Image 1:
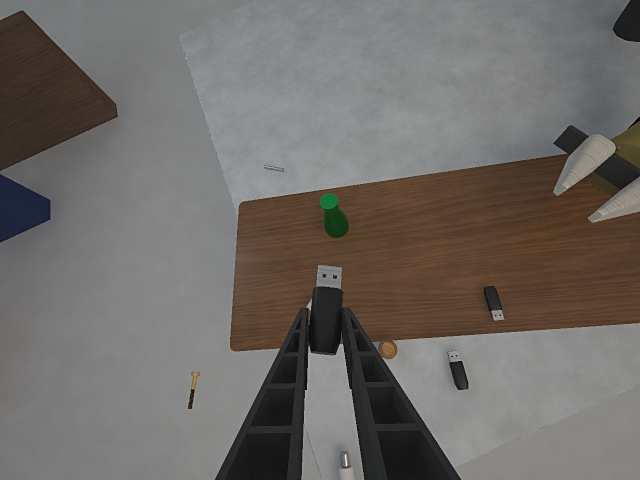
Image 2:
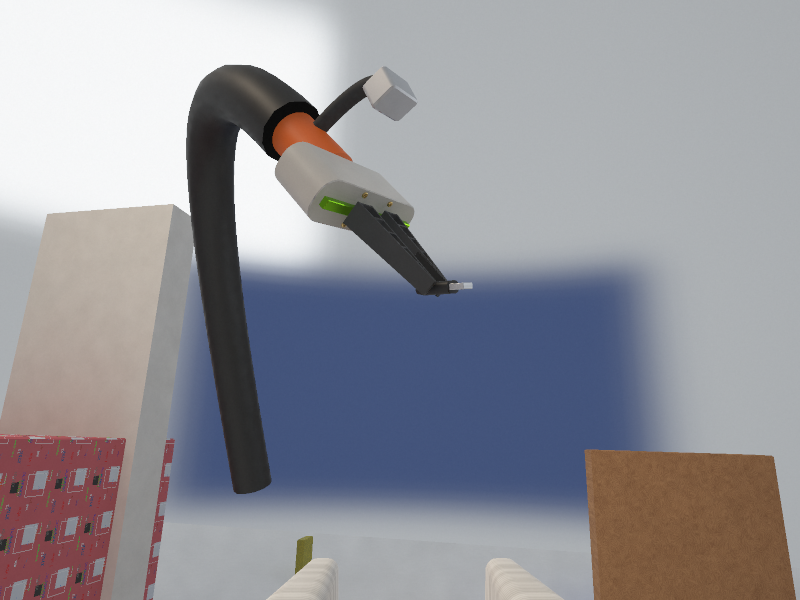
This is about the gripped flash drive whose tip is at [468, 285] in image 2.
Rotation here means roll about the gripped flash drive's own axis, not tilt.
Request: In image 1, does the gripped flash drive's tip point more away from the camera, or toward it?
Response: Away
